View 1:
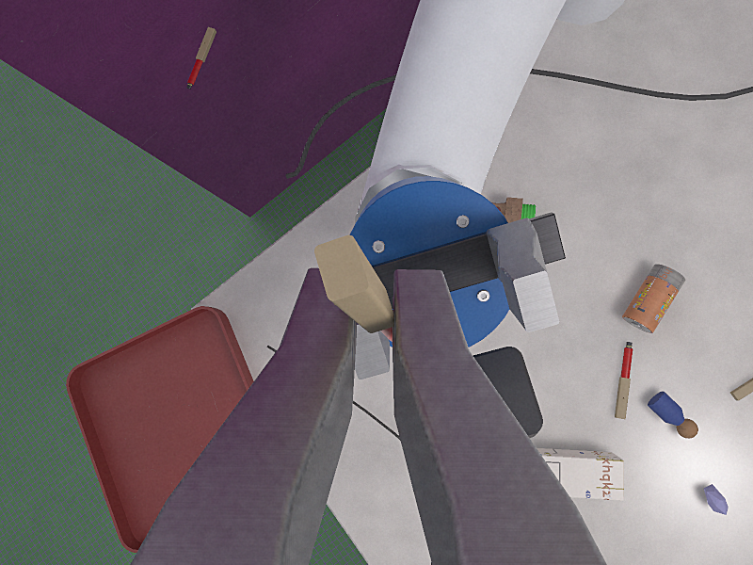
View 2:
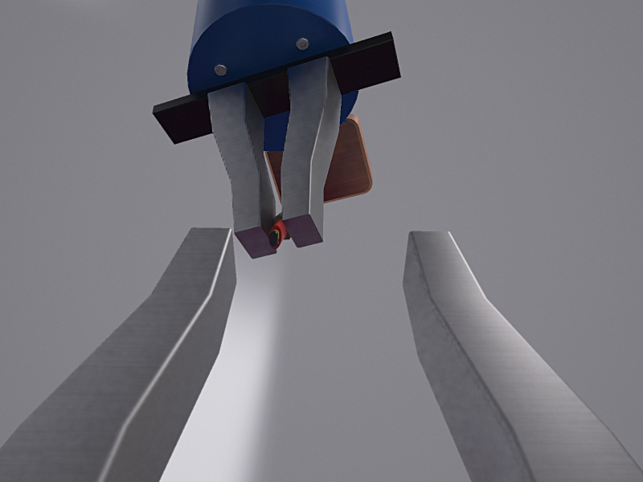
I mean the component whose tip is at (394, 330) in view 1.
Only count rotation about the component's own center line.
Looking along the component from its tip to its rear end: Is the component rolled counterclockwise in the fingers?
no
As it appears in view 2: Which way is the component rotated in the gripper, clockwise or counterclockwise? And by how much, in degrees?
18 degrees clockwise
